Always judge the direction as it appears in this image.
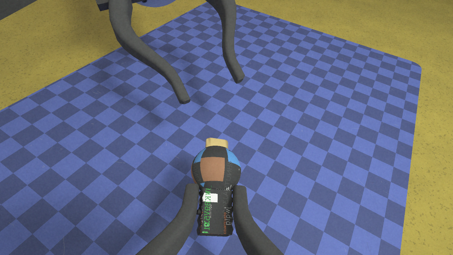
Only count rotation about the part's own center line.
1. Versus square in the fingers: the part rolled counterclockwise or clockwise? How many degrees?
Clockwise, 14°
